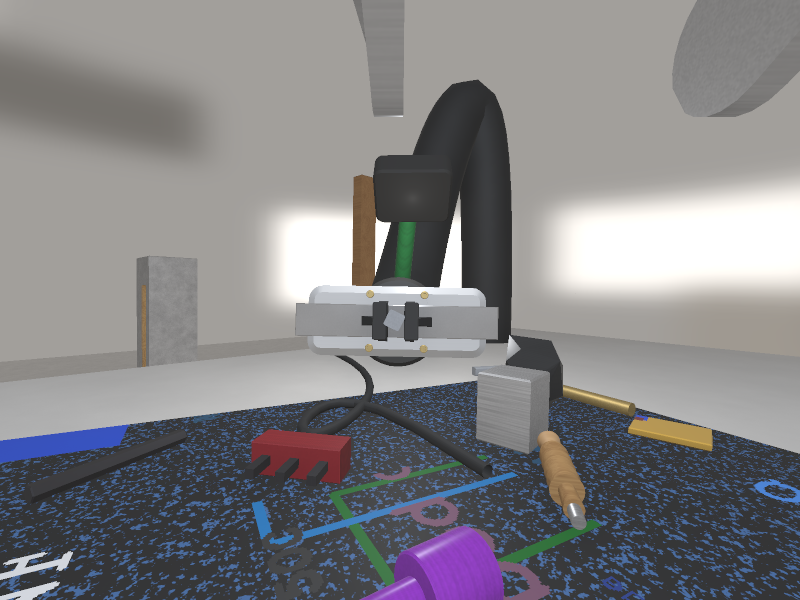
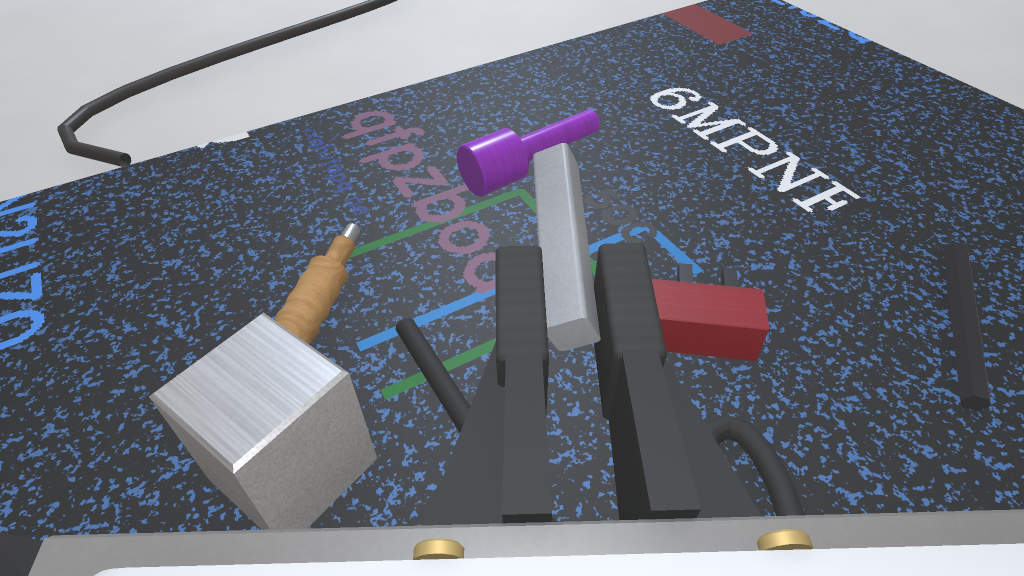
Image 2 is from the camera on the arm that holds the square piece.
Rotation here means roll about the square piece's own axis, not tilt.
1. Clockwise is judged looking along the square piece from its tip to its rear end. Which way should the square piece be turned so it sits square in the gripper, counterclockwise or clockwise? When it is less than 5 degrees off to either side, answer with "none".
Counterclockwise

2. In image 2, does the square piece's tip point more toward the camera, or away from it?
Away

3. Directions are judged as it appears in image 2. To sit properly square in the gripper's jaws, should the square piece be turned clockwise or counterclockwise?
Clockwise
